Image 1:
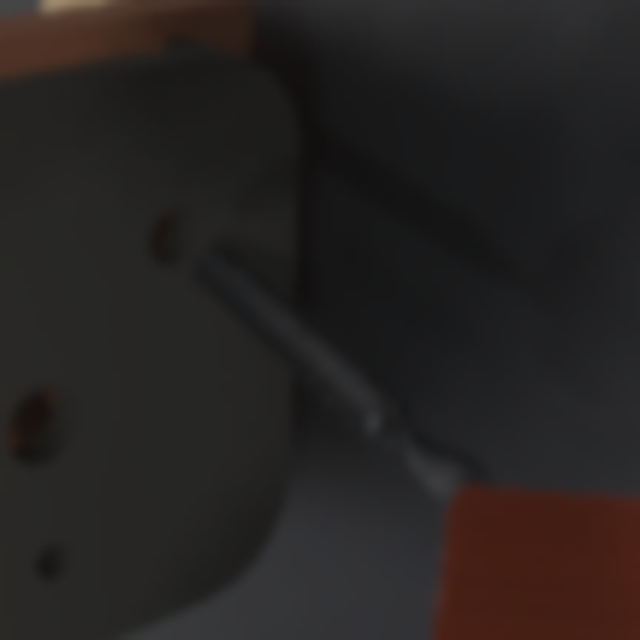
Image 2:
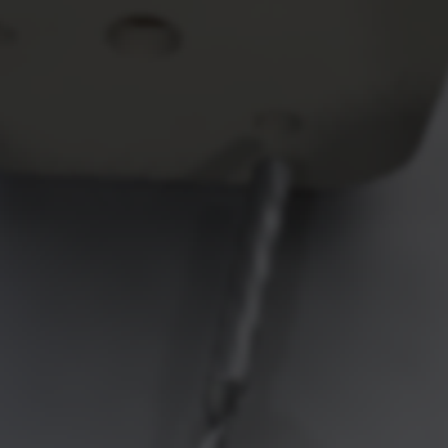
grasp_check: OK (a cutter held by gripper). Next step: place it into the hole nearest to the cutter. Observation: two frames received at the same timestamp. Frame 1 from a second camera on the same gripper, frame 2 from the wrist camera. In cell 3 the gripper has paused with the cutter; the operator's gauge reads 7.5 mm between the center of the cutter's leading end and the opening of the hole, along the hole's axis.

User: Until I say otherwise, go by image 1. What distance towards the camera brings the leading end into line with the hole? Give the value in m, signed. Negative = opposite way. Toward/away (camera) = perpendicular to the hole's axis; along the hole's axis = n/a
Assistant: 0.000
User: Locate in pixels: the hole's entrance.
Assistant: x=174, y=237
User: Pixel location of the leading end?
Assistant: x=209, y=263
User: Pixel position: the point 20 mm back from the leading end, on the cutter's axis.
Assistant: x=308, y=350
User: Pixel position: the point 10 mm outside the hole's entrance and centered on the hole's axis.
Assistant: x=222, y=264
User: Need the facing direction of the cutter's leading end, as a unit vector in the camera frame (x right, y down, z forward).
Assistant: [-0.68, -0.53, 0.51]
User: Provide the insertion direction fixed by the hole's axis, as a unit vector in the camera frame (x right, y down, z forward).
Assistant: [-0.74, -0.39, 0.55]
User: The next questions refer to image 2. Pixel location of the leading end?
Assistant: x=272, y=166
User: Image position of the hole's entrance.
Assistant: x=278, y=123
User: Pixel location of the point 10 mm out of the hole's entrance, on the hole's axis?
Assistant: x=277, y=182
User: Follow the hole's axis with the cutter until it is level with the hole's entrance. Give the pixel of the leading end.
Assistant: x=273, y=122
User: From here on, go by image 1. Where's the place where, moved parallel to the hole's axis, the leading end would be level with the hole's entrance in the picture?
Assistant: x=174, y=243
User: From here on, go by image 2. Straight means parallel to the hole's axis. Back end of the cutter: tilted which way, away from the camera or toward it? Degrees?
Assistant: Toward the camera, 3.8°
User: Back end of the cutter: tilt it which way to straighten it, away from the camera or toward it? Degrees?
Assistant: Away from the camera, 3.8°
